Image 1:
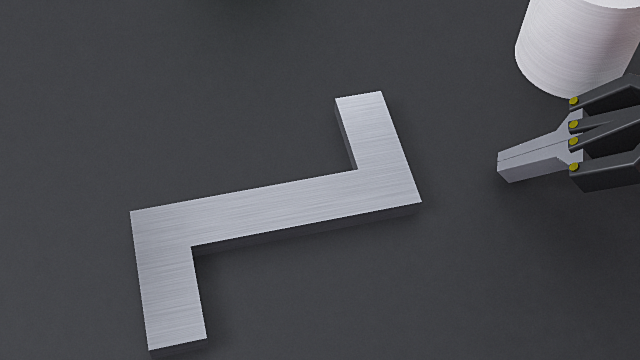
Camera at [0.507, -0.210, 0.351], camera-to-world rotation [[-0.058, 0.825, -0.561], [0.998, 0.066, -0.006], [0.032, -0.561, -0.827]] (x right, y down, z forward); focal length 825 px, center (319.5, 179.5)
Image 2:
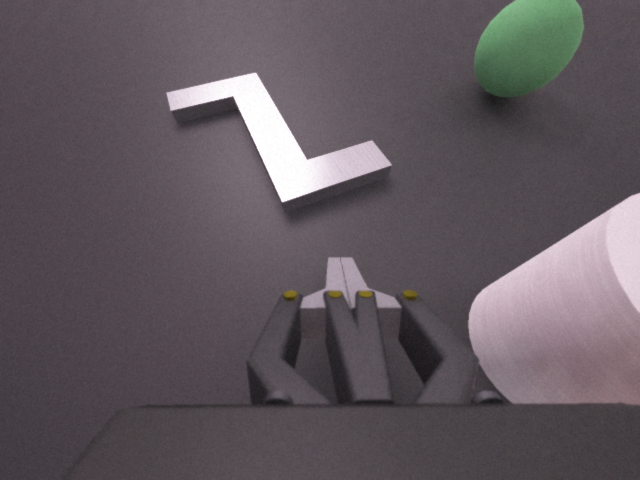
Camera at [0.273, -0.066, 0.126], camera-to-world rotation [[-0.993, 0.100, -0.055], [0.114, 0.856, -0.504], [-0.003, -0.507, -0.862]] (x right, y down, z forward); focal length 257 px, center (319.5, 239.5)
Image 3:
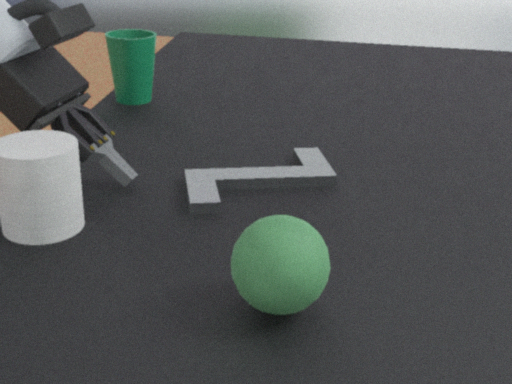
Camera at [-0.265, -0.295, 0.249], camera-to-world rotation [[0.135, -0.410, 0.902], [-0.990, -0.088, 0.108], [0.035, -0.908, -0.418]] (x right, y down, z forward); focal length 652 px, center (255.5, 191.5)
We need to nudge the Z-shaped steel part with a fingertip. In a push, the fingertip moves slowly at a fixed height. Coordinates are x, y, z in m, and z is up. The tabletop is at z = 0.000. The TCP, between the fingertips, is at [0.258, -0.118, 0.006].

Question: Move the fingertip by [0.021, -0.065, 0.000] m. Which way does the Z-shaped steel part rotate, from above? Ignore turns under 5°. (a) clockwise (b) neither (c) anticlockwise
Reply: b
